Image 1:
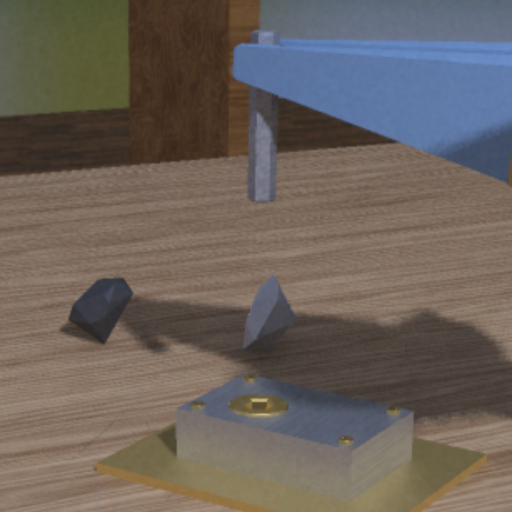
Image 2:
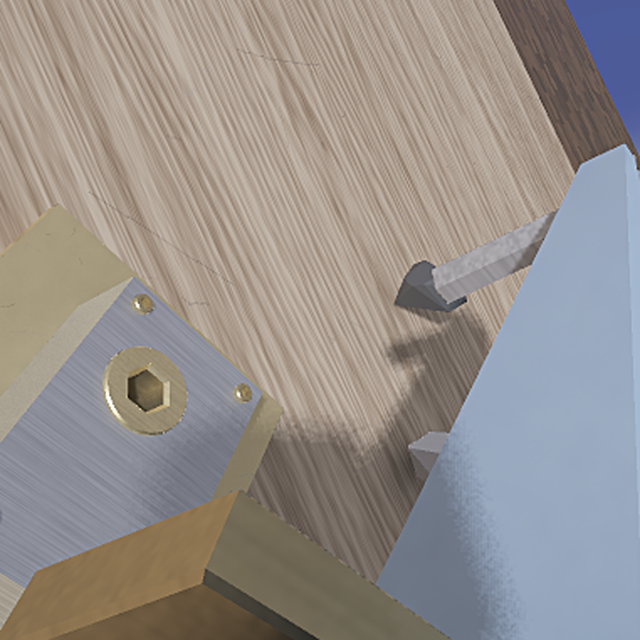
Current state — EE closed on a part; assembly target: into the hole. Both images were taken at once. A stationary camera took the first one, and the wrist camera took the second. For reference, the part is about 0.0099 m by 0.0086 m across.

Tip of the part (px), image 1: (261, 200)
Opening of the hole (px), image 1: (258, 403)
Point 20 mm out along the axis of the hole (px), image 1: (259, 350)
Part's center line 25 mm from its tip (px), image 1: (263, 128)
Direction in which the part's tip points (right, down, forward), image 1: [-0.03, 0.93, 0.36]
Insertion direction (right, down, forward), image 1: [-0.02, 0.93, 0.38]
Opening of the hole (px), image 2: (149, 389)
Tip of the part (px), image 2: (442, 284)
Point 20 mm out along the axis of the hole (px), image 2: (216, 355)
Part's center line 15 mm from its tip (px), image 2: (497, 259)
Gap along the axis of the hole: 70.0 mm
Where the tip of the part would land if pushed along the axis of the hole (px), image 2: (209, 398)
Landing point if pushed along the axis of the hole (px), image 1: (258, 387)
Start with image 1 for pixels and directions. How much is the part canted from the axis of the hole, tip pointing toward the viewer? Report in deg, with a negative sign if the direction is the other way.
0.6
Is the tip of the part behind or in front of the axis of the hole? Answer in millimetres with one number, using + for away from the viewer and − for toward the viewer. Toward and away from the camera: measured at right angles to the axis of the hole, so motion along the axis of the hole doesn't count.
16.8
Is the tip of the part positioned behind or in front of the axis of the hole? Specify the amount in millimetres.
16.8 mm behind
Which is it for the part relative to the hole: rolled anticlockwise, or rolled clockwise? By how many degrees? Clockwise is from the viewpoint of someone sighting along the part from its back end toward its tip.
3.5° anticlockwise
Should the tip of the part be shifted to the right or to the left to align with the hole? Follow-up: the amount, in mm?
0.2 mm right
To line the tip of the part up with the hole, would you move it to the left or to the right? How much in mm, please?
0.2 mm right
